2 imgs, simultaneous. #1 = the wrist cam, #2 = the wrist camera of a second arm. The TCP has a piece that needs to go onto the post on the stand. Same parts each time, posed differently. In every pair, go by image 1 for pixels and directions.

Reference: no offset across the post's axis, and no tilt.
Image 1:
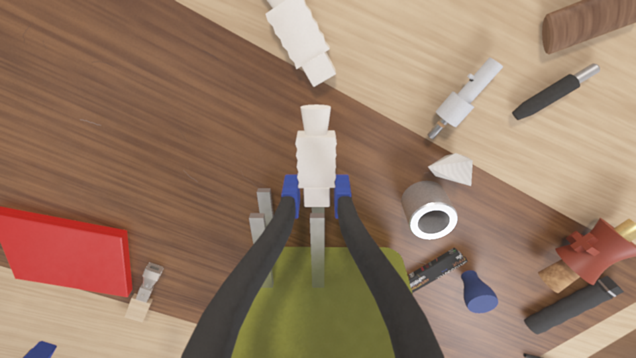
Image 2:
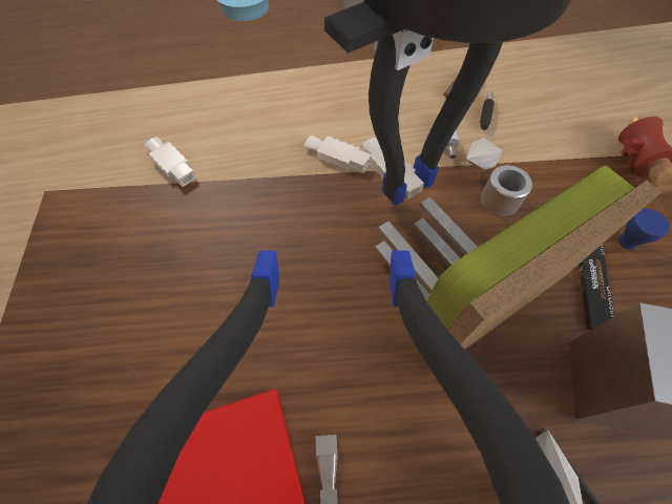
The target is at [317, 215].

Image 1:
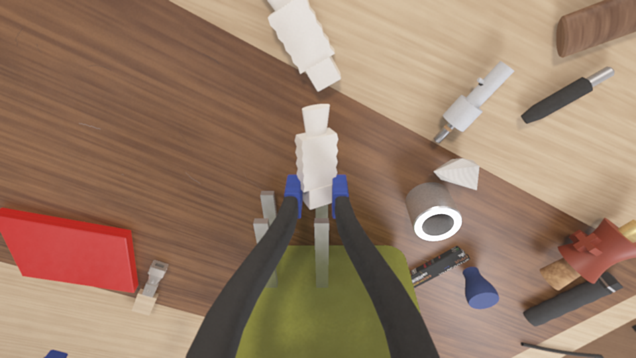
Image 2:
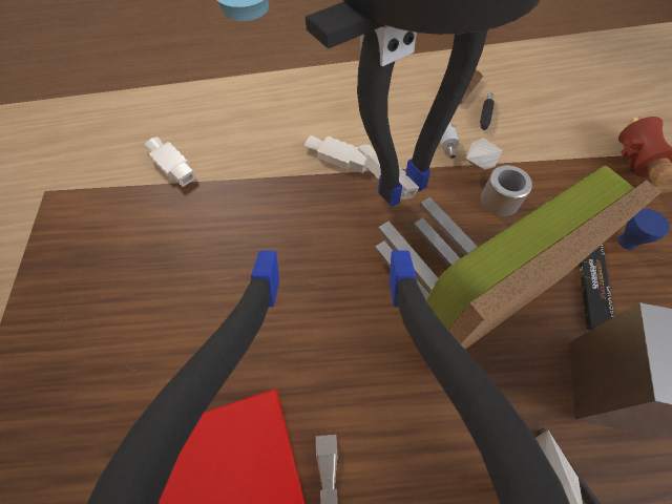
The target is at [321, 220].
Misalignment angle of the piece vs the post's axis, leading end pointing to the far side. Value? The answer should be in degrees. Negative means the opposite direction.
-3.5
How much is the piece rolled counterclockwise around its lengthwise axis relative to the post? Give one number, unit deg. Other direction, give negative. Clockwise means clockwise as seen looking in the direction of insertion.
+27.1

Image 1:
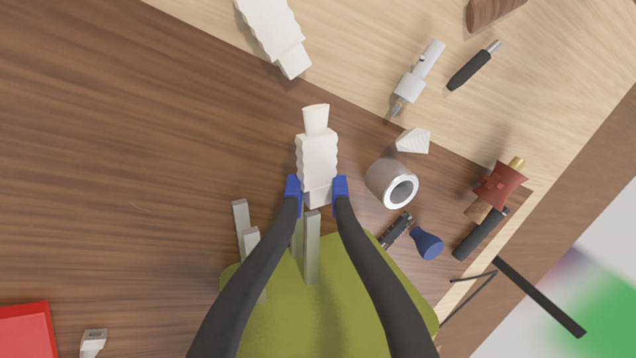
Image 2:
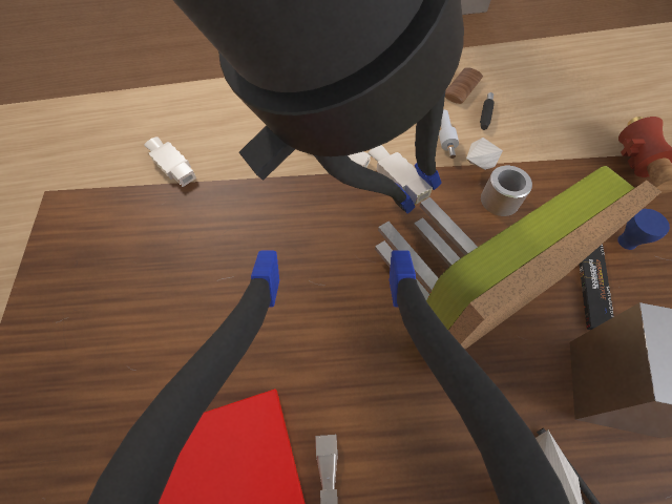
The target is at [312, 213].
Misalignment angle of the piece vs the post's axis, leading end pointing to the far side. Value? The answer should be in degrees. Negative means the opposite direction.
-2.0
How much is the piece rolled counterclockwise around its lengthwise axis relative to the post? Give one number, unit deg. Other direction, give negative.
+3.7

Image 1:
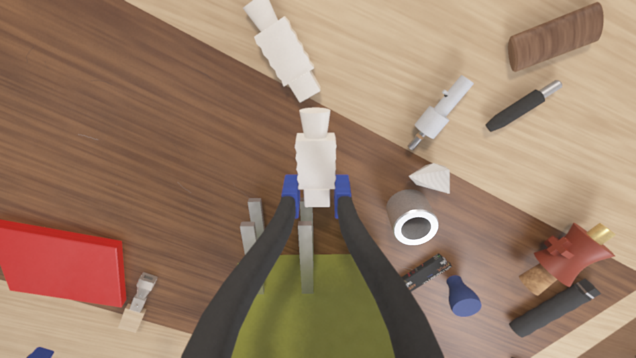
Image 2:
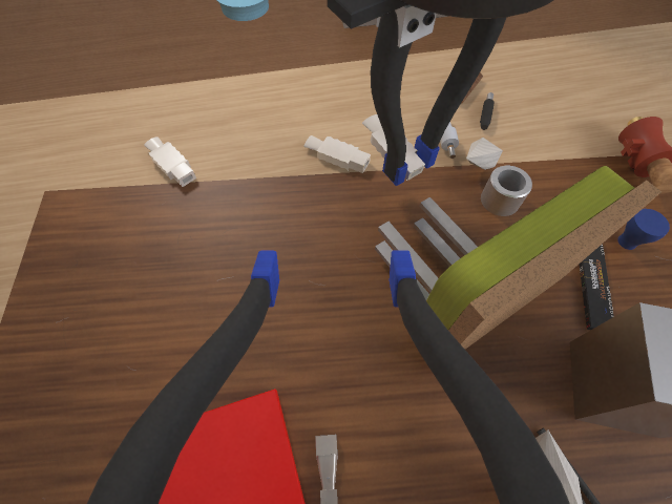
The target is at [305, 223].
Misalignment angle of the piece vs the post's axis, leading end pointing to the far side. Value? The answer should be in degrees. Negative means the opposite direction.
+6.1
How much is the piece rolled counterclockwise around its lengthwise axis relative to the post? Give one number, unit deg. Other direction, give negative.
-1.1
